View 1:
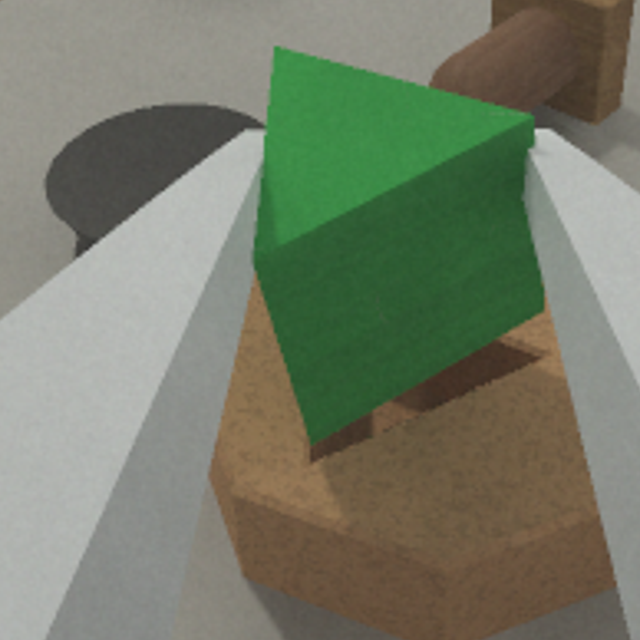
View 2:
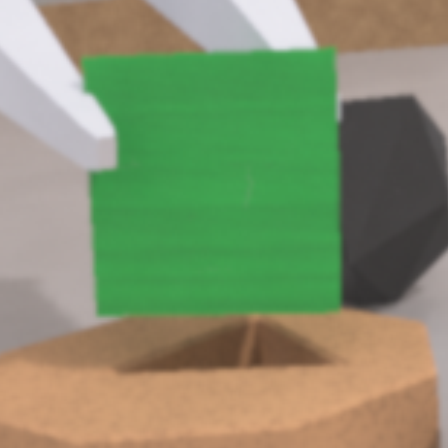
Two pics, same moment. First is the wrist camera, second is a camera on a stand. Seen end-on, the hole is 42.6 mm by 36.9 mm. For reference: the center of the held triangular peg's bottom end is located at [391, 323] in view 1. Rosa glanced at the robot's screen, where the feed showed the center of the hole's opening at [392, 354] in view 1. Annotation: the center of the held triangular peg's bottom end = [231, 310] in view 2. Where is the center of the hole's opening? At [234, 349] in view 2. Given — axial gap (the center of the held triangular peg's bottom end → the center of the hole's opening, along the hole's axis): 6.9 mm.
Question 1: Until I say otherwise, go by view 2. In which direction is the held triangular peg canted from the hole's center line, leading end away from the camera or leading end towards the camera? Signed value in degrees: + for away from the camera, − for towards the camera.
-10
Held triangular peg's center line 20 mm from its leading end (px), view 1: [374, 241]
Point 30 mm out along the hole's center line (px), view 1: [390, 210]
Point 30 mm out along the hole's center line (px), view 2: [217, 176]
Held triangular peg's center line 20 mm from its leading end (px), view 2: [226, 192]
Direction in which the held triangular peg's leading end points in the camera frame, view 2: [0.02, 0.97, 0.26]
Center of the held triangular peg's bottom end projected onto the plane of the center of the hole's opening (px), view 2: [235, 349]
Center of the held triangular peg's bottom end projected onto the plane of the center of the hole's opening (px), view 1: [392, 354]
